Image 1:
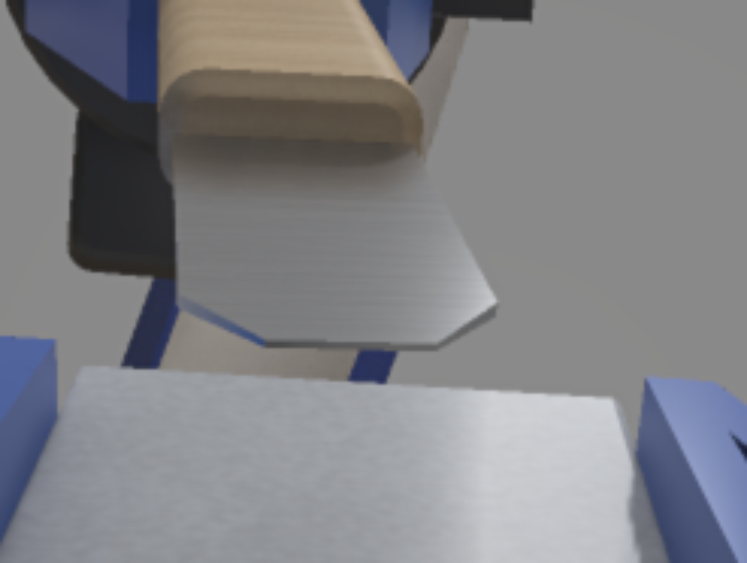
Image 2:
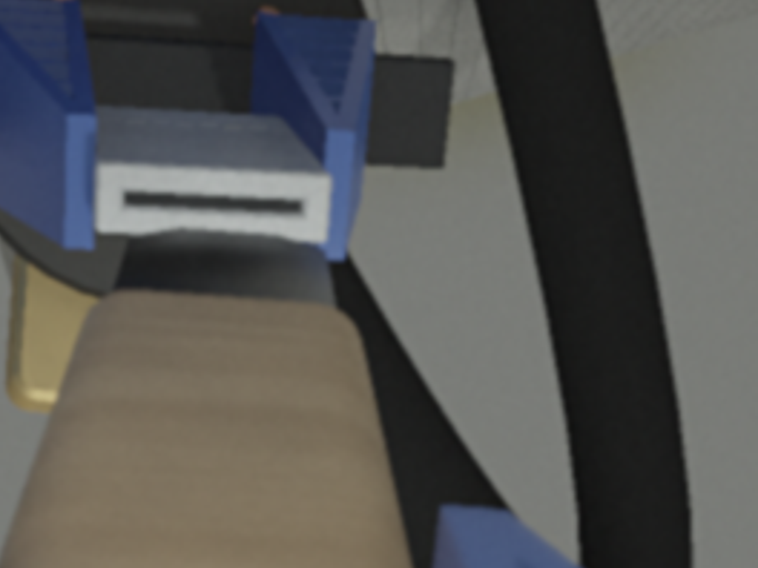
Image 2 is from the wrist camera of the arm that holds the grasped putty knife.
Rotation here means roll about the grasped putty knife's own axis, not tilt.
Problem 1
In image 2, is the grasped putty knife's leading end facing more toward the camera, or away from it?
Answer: Away
